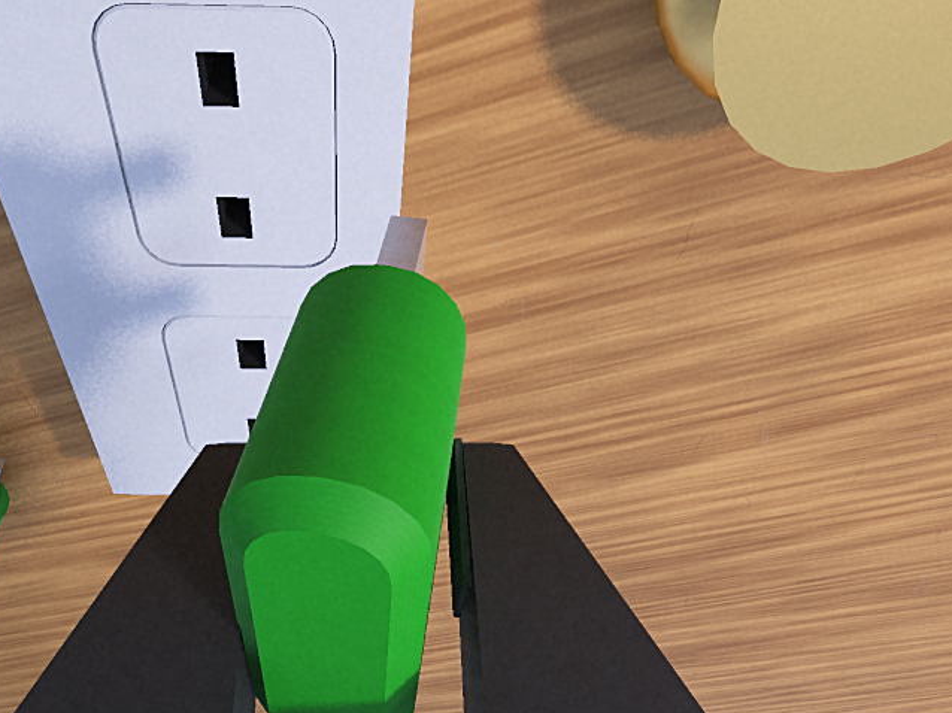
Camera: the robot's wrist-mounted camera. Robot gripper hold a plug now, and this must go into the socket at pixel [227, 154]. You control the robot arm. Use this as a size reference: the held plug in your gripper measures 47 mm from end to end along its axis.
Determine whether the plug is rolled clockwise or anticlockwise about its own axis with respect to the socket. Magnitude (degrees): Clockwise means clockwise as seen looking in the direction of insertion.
1° anticlockwise
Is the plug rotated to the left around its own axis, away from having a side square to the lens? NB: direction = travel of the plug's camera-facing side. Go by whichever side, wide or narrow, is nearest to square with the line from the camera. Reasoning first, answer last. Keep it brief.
Across its tip, its midline runs from [387, 320] to [419, 324]
Square to the camera, that would run from [387, 318] to [419, 326]
So it's rolled about 8° to the left
So: Yes
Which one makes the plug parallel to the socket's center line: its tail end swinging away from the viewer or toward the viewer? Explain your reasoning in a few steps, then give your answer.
If it were straight, the plug would be seen about 41° from end-on
It's seen about 37° from end-on
Its tail end leans 41 - 37 = 4° toward the viewer, so its tip points away from the viewer
So: Away
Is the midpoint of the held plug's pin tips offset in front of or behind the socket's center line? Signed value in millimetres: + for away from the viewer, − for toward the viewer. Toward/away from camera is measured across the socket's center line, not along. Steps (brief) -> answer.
Tip at [403, 322], socket at [227, 154]
Gap along the axis ≈ 38.6 mm
Pushed straight in, it lands at [394, 150]
Its miss has a component of 21.3 px toward the viewer
Scale that way ≈ 6.24 px/mm
Offset = 21.3 / 6.24 = 3.4 mm
So: -3.4
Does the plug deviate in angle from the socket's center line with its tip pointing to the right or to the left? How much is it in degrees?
11° right
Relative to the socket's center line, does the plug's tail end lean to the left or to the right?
Left
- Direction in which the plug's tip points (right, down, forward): [0.18, -0.74, 0.65]
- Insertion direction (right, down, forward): [0.00, -0.80, 0.60]
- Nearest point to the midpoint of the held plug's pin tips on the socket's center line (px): [195, 326]
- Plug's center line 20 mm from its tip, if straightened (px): [409, 448]
